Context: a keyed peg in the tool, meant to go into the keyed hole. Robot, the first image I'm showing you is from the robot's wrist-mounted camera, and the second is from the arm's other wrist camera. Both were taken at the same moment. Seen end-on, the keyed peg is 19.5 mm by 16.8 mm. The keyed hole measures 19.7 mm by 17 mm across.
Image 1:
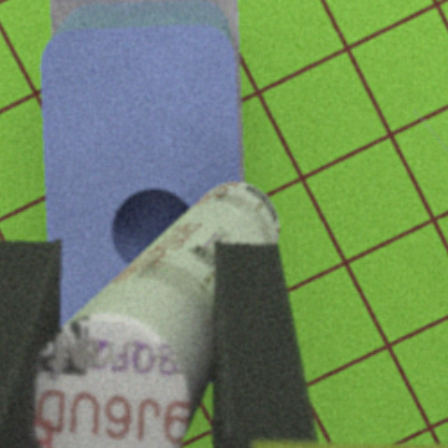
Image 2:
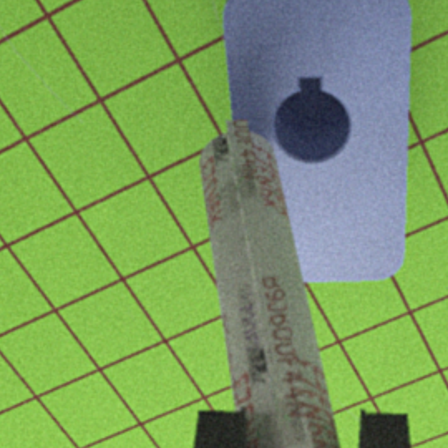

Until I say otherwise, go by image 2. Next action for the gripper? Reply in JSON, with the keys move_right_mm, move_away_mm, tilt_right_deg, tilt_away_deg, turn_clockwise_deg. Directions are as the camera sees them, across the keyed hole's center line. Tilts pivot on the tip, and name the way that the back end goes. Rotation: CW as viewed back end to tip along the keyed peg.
{"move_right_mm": 15.8, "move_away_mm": -5.7, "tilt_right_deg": -10, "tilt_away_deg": -10, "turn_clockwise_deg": -3}
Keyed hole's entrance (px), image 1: (154, 232)
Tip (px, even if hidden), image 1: (236, 226)
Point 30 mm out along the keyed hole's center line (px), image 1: (147, 297)
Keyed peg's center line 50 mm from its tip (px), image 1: (193, 285)
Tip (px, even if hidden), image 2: (237, 160)
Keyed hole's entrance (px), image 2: (311, 126)
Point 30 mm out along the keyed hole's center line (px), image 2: (311, 192)
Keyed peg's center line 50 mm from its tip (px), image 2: (268, 326)
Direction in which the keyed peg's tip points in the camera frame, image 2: [-0.18, -0.76, 0.62]
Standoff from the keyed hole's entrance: 8 mm
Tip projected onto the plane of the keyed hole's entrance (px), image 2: (239, 143)
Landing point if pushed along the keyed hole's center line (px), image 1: (235, 211)
